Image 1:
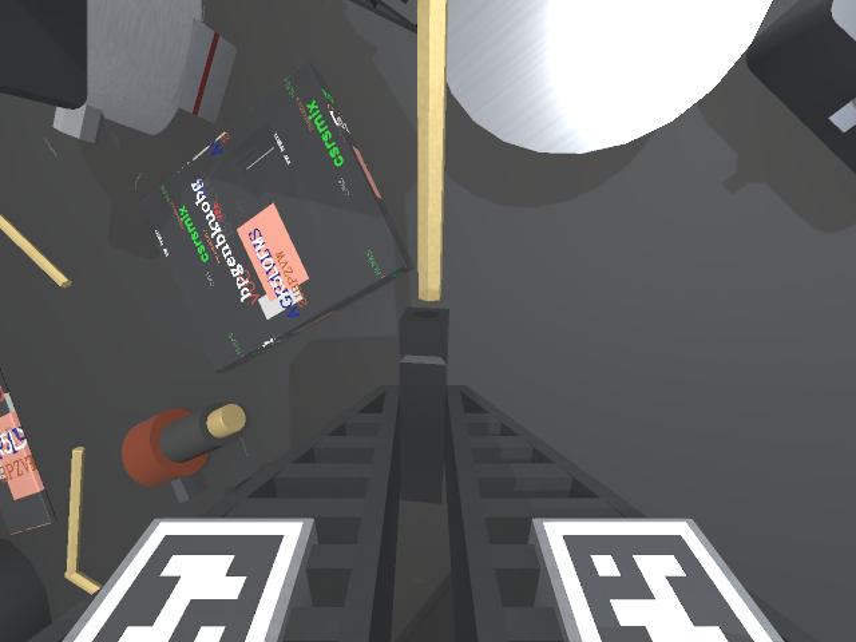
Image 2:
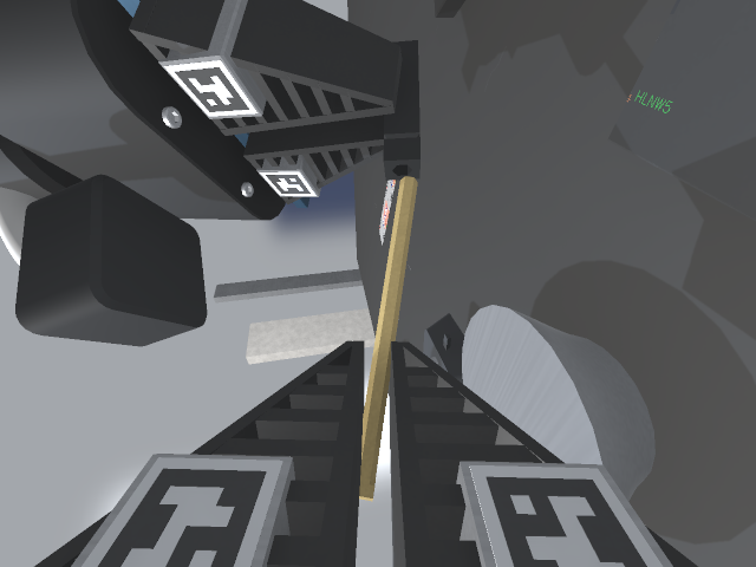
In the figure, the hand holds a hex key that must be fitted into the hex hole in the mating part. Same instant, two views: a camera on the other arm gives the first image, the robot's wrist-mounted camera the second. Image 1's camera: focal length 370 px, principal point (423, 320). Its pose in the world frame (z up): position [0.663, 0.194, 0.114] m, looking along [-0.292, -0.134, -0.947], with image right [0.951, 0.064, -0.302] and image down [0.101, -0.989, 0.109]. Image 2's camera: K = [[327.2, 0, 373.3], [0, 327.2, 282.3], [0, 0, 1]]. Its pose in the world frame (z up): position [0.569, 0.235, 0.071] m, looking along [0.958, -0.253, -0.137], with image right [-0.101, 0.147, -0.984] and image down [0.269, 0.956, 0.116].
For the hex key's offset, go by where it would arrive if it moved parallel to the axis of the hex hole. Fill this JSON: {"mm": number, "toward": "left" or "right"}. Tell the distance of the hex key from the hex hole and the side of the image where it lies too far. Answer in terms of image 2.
{"mm": 1.8, "toward": "right"}

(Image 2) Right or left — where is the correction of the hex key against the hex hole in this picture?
Left

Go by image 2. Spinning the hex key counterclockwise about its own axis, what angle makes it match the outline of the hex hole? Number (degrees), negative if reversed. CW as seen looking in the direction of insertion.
+5

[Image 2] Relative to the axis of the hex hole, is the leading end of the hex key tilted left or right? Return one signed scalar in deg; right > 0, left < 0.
+8

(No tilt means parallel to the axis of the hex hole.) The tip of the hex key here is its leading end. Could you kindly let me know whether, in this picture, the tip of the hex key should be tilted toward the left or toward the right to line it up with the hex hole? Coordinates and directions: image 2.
The tip should be tilted toward the left.
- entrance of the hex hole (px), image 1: (425, 314)
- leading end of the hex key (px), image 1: (429, 298)
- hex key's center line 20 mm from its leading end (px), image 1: (431, 186)
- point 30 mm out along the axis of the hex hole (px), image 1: (428, 138)
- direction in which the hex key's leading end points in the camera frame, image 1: [0.00, 0.91, 0.42]
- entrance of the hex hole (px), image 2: (402, 170)
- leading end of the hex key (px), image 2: (409, 180)
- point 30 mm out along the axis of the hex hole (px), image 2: (402, 280)
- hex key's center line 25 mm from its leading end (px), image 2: (395, 270)
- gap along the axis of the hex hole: 2.7 mm
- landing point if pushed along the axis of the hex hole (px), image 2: (409, 171)
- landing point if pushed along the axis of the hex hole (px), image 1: (429, 311)

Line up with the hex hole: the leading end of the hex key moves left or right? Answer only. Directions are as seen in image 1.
left

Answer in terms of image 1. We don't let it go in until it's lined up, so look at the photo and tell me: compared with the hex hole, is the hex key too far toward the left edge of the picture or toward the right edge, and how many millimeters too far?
Toward the right edge, 0.7 mm
